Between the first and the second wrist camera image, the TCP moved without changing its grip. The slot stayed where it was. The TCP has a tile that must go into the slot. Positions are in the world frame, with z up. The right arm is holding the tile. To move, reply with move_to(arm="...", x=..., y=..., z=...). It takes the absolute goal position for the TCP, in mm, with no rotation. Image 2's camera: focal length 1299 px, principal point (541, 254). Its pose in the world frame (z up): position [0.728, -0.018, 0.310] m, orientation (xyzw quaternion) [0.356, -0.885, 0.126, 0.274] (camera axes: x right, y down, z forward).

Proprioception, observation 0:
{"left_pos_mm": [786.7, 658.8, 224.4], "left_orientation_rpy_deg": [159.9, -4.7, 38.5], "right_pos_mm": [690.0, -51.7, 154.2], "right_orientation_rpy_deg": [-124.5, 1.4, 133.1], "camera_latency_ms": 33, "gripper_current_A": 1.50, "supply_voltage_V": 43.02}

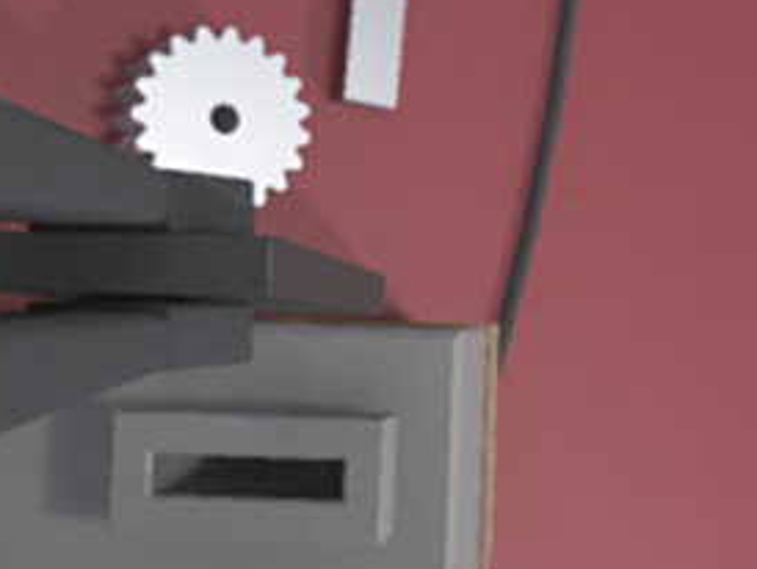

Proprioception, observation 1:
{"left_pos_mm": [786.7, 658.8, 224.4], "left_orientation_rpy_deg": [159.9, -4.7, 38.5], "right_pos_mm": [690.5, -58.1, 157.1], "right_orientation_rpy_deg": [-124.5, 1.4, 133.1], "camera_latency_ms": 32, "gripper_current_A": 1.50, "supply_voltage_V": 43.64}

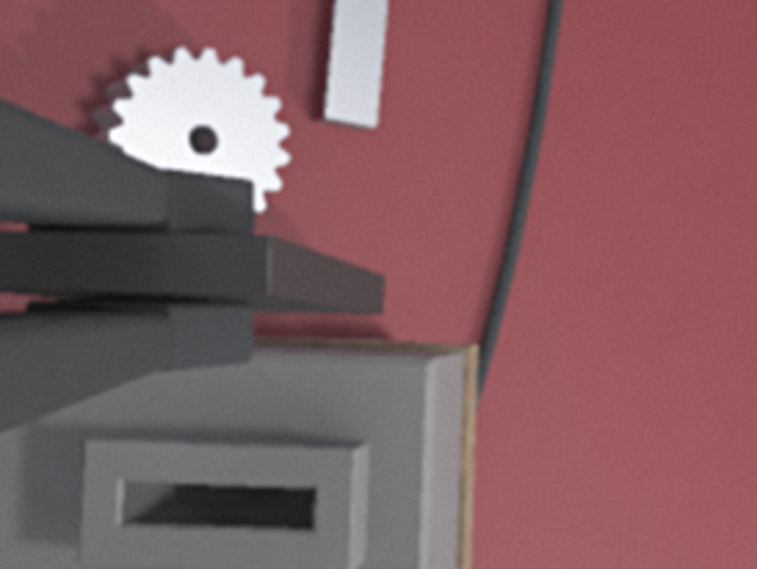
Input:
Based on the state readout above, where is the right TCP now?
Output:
[690.5, -58.1, 157.1]
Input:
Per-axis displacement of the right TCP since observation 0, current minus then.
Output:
[0.5, -6.4, 2.9]
